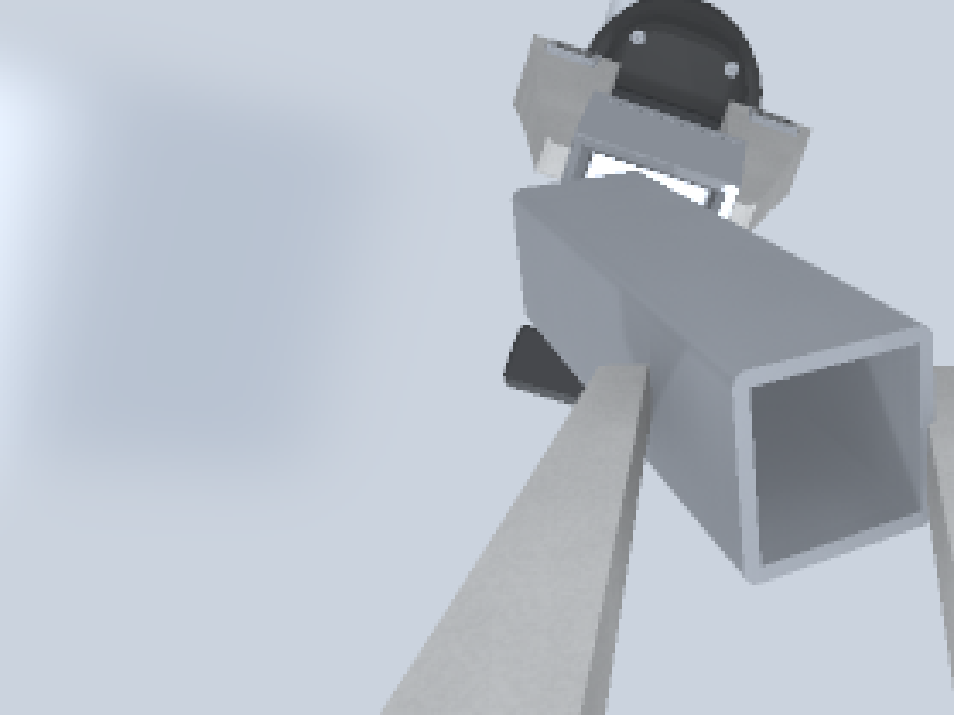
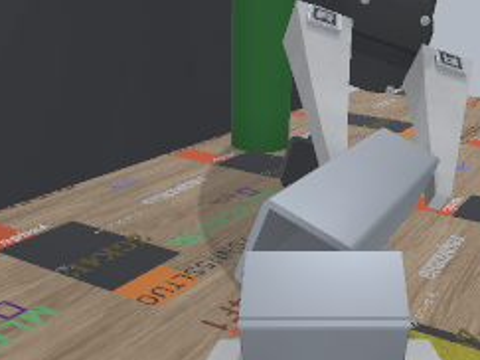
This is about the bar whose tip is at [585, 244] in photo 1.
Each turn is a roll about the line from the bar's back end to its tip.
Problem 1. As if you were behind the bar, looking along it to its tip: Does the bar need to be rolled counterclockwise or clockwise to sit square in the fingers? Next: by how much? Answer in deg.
clockwise, 4°

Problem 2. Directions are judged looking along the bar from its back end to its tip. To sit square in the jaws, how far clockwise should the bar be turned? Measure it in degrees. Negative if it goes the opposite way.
4
